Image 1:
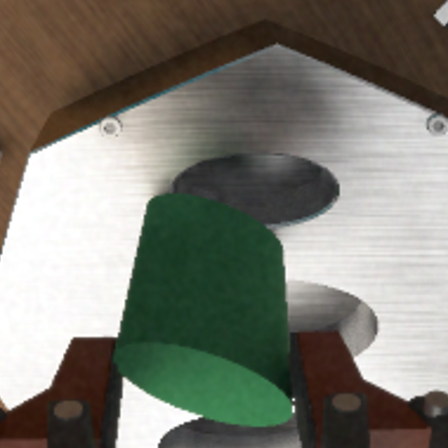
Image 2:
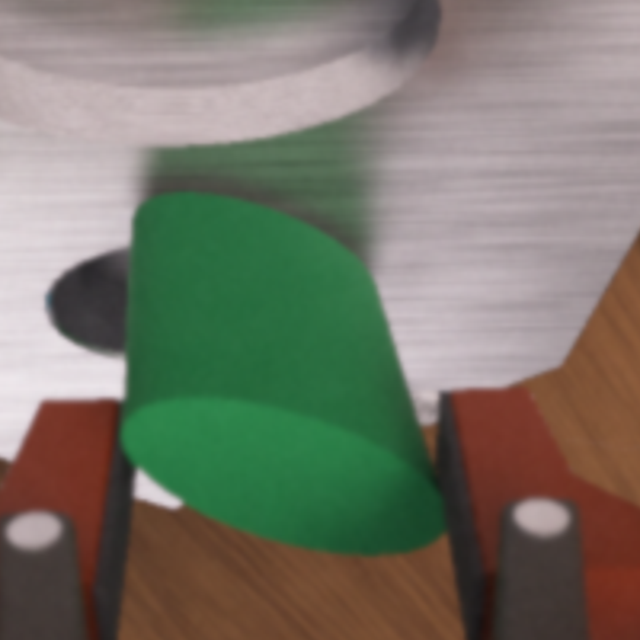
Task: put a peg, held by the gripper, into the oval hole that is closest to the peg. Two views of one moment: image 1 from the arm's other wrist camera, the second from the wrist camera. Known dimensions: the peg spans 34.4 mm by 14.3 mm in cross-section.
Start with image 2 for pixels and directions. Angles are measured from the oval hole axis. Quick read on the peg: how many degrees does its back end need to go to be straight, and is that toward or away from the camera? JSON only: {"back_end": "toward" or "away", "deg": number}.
{"back_end": "away", "deg": 5}

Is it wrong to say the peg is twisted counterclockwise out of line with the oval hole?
Yes

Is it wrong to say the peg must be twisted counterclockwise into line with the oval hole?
No

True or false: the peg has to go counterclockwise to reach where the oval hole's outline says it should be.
True.

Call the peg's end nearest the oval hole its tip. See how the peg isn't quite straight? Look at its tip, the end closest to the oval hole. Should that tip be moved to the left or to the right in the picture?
Right

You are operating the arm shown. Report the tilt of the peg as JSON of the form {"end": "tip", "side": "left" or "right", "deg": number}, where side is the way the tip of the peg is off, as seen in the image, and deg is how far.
{"end": "tip", "side": "left", "deg": 3}

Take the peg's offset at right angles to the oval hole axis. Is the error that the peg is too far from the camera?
No

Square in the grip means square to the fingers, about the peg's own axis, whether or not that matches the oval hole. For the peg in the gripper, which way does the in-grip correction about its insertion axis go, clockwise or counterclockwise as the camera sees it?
counterclockwise

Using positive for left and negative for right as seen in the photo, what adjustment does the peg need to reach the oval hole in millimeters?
+9 mm
